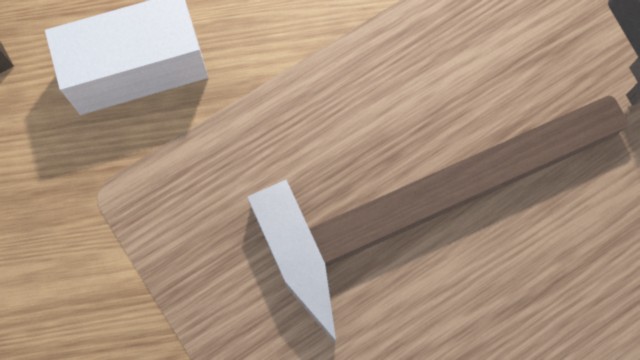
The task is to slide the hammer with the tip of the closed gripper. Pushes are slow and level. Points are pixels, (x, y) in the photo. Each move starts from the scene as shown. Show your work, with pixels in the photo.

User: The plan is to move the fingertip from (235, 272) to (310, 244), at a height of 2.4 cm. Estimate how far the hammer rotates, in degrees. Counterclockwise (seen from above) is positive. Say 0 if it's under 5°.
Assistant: Center of mass: (316, 242)
Looking along the push, its line passes 0.1 cm right of the center of mass.
That leaves almost no lever to turn it.
Answer: 0

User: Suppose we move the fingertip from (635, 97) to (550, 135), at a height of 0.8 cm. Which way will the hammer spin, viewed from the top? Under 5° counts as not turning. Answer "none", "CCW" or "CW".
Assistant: Center of mass: (316, 242)
Looking along the push, its line passes 0.2 cm right of the center of mass.
That leaves almost no lever to turn it.
Answer: none

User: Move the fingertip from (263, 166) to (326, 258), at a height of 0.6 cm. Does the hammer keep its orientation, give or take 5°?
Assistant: Center of mass: (316, 242)
Looking along the push, its line passes 0.1 cm left of the center of mass.
That leaves almost no lever to turn it.
Answer: Yes

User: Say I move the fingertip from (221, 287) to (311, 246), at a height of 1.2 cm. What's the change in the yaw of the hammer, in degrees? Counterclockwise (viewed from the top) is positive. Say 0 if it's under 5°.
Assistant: Center of mass: (316, 242)
Looking along the push, its line passes 0.1 cm right of the center of mass.
That leaves almost no lever to turn it.
Answer: 0

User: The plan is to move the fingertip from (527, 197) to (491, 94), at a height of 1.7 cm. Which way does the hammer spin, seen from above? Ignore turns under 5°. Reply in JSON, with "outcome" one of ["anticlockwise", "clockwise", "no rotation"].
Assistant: Center of mass: (316, 242)
Looking along the push, its line passes 15.5 cm right of the center of mass.
Pushing on the right turns it counterclockwise.
Answer: {"outcome": "anticlockwise"}
